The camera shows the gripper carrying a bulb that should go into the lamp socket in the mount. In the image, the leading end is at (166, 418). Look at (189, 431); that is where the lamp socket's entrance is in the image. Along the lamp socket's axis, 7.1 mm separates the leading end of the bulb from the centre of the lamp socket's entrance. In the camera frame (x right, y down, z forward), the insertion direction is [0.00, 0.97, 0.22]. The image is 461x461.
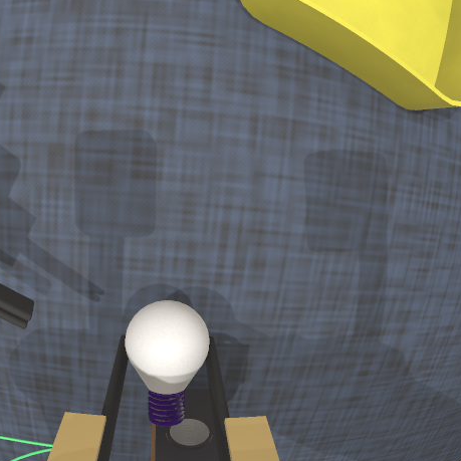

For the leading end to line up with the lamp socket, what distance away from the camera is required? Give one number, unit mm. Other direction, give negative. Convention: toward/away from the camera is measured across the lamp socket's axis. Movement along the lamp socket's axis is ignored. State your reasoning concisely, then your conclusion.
Leading end at (166, 418), lamp socket at (189, 431)
Gap along the axis ≈ 7.1 mm
Pushed straight in, it lands at (165, 428)
Its miss has a component of 1.9 px away from the camera
Scale that way ≈ 1.43 px/mm
Offset = 1.9 / 1.43 = 1.3 mm
So: -1.3

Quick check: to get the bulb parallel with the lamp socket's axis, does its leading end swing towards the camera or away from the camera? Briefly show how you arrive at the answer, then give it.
Leading end at (166, 418)
50 mm back along its center line: (167, 316)
If it were straight, that would be at (168, 326)
The difference has a component of 13.6 px away from the camera
At about 1.11 px/mm, that's 13.6 / 1.11 = 12.3 mm
Its rear end leans asin(12.3 / 50) = 14° that way, so its leading end points towards the camera
So: Away
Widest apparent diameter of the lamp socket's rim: 39 px
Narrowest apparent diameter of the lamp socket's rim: 26 px
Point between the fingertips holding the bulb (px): (167, 348)
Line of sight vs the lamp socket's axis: 45 degrees
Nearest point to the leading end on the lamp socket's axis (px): (190, 421)
